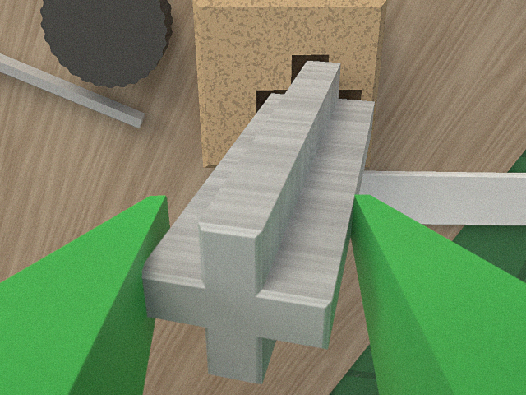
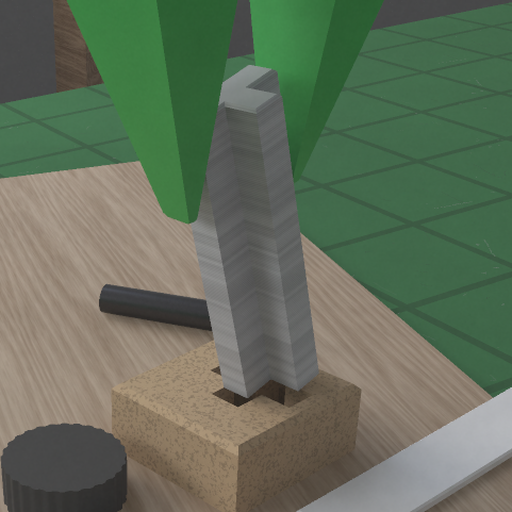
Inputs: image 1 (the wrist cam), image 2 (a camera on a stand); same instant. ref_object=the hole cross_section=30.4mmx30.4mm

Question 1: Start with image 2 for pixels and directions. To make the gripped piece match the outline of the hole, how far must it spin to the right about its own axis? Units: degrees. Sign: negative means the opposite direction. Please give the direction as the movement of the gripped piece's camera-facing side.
0
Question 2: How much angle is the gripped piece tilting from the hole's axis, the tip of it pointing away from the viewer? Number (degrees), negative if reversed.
11
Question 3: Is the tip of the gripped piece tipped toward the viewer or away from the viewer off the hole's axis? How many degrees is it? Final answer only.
11 degrees away
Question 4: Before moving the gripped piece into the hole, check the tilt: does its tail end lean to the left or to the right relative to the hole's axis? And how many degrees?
10 degrees left
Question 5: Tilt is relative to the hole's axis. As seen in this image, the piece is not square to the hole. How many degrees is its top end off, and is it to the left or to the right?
10 degrees, to the left
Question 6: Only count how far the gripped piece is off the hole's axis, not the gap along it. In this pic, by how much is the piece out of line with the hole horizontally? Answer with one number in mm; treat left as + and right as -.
-2 mm
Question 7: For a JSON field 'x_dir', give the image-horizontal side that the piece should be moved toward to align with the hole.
left
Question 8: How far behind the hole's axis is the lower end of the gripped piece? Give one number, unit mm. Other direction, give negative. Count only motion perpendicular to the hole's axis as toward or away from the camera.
3
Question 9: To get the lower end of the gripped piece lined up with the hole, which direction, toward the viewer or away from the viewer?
toward
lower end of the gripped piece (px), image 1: (321, 111)
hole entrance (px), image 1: (308, 106)
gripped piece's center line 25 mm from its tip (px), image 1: (306, 146)
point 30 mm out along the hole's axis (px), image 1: (318, 151)
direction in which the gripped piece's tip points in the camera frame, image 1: [0.24, -0.47, 0.85]
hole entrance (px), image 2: (260, 382)
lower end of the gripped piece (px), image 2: (269, 367)
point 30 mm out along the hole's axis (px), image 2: (265, 289)
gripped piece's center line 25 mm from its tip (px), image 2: (257, 298)
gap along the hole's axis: 4 mm
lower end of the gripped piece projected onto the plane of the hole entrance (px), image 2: (268, 378)
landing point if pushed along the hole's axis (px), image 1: (320, 107)
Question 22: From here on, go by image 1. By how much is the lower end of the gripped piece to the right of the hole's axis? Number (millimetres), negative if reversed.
3
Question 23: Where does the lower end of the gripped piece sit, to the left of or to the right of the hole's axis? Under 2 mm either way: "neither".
right
